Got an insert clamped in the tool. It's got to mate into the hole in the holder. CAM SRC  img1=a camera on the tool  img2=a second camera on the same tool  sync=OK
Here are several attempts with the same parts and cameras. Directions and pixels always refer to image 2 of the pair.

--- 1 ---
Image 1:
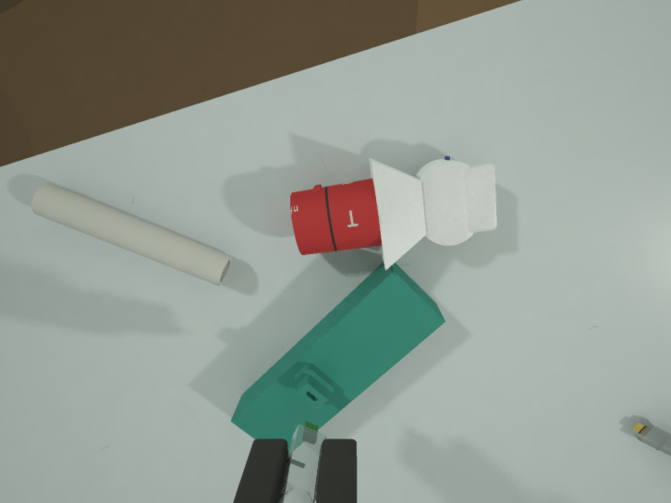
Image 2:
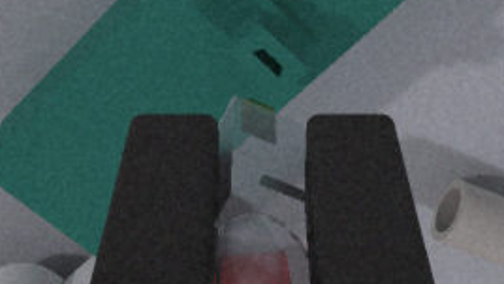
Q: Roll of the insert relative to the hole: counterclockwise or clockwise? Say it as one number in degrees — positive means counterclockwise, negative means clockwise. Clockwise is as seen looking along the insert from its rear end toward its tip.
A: +19
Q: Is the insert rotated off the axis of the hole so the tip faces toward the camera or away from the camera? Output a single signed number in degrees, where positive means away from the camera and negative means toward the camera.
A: -1
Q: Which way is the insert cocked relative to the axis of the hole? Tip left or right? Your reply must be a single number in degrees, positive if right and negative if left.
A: -1
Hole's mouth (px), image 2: (269, 61)

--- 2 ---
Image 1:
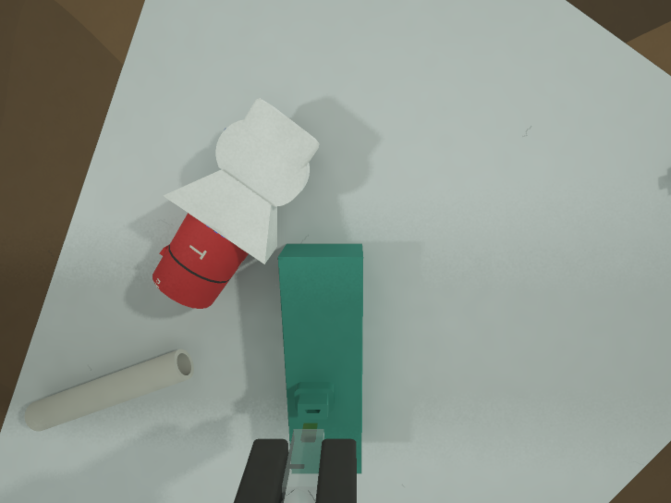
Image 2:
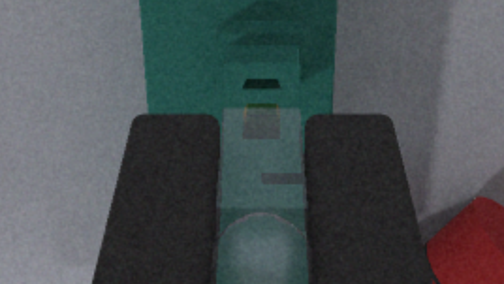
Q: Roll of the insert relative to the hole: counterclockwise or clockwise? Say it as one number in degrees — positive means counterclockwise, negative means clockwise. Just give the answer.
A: 0
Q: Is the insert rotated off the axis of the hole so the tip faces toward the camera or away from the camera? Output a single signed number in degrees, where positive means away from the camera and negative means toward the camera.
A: 0
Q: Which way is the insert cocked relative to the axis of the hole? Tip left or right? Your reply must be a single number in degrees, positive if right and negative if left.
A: 0
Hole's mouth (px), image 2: (261, 84)

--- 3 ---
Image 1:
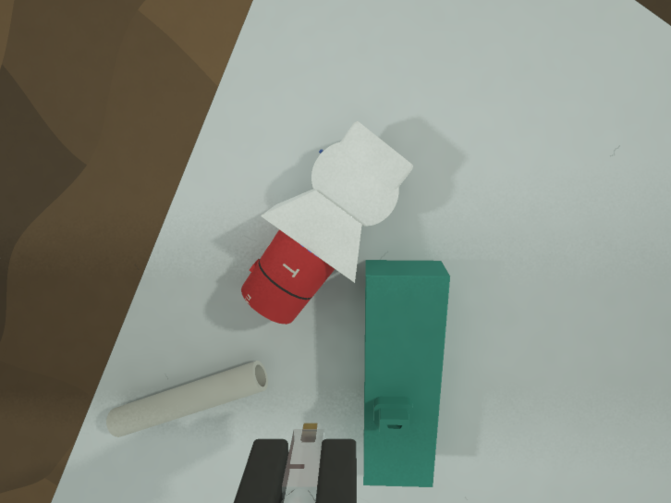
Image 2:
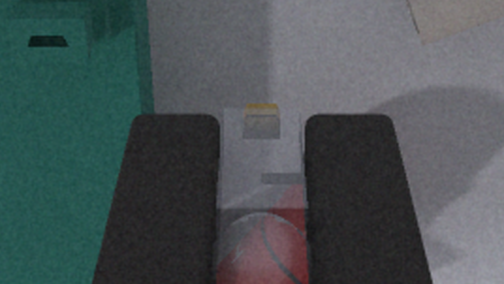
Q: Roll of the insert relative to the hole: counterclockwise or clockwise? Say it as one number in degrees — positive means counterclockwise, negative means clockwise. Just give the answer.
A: 0
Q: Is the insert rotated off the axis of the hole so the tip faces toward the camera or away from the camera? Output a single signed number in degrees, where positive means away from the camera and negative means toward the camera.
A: -1
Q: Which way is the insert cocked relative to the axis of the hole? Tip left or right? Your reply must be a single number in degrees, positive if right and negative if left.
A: +2
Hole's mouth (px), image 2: (47, 41)

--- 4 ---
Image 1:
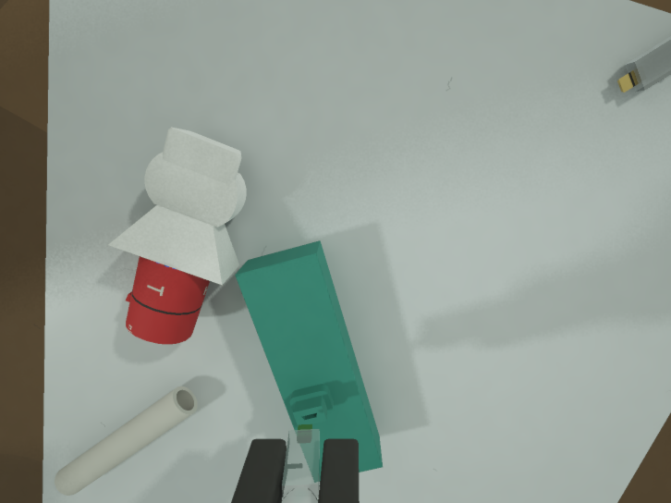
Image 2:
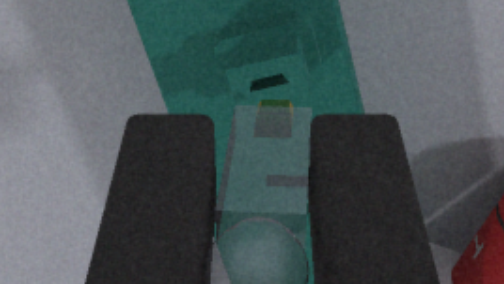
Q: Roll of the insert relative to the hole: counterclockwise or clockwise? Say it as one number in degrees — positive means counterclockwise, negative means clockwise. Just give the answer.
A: -15
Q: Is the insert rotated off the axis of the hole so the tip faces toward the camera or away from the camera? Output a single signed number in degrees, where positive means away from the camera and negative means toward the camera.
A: -2
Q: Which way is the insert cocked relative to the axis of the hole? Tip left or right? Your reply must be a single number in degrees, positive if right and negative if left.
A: +3
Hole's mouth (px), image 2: (268, 82)
